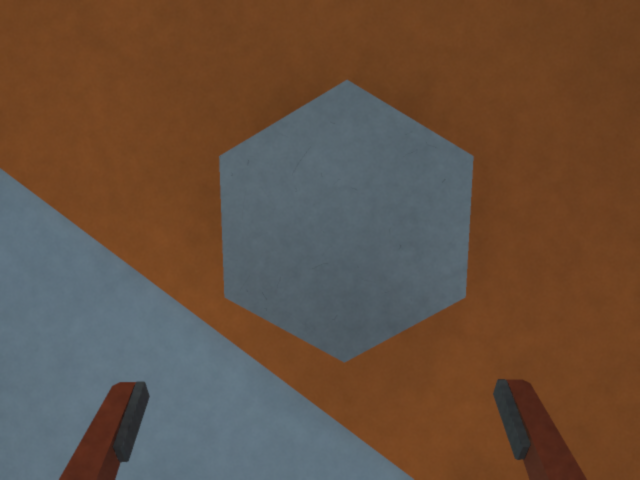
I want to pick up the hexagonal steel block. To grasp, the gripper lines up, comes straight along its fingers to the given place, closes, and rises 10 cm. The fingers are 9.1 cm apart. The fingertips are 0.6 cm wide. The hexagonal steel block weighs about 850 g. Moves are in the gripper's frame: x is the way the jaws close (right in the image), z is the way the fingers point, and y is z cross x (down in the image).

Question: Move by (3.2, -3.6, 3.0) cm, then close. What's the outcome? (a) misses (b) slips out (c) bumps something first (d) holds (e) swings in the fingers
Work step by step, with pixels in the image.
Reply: Open fingertips: (268, 211) and (606, 209)
Their height above the table: 2.2 cm
Way in: a finger hits the hexagonal steel block at (257, 249).
Answer: c

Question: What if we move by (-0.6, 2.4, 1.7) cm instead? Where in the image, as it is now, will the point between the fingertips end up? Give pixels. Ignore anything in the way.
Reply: (301, 391)

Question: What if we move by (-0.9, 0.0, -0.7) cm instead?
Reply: (285, 411)
